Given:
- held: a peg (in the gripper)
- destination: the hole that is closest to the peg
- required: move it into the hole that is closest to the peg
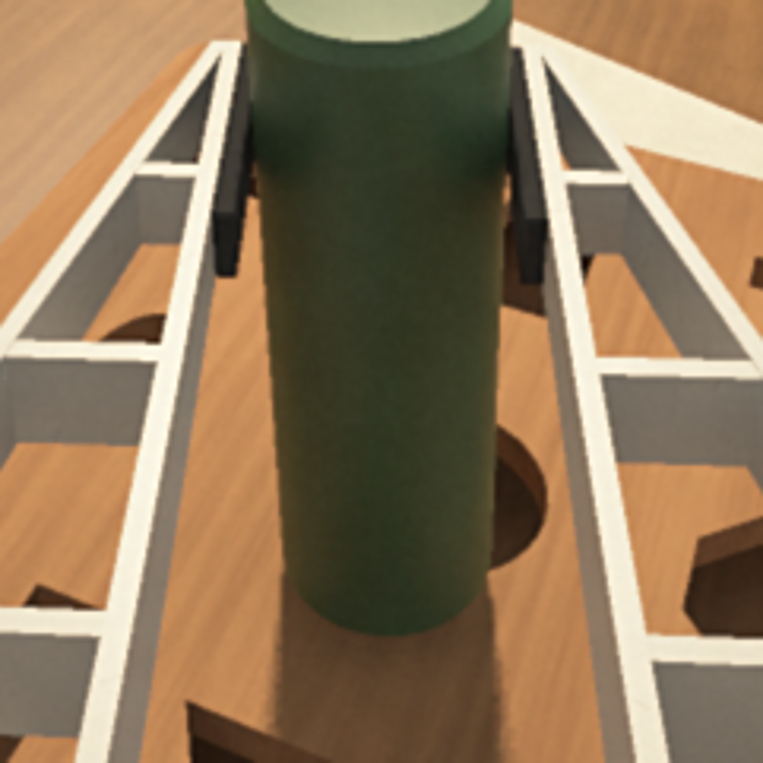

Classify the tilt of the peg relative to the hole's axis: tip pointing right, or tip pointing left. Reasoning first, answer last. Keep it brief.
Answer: Tip at (386, 554)
50 mm back along its center line: (382, 285)
If it were straight, that would be at (411, 286)
The difference has a component of 29.6 px left
At about 8.05 px/mm, that's 29.6 / 8.05 = 3.7 mm
Its tail end leans asin(3.7 / 50) = 4° that way, so its tip points right
=> Right
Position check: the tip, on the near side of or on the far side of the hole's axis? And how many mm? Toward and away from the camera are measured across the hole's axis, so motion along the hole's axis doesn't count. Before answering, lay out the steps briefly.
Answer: Tip at (386, 554), hole at (439, 485)
Gap along the axis ≈ 2.5 mm
Pushed straight in, it lands at (385, 566)
Its miss has a component of 88.3 px to the near side
Scale that way ≈ 5.45 px/mm
Offset = 88.3 / 5.45 = 16.2 mm
=> 16.2 mm to the near side
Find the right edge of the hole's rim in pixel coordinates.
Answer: (548, 501)
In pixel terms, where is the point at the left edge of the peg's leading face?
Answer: (297, 544)
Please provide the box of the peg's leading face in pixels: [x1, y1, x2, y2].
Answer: [296, 483, 476, 633]
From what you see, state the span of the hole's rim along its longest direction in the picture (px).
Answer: 219
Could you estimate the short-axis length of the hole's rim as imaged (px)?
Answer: 168
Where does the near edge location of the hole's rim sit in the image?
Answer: (431, 574)
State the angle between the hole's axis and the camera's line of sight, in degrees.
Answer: 42
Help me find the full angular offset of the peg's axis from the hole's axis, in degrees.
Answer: 4
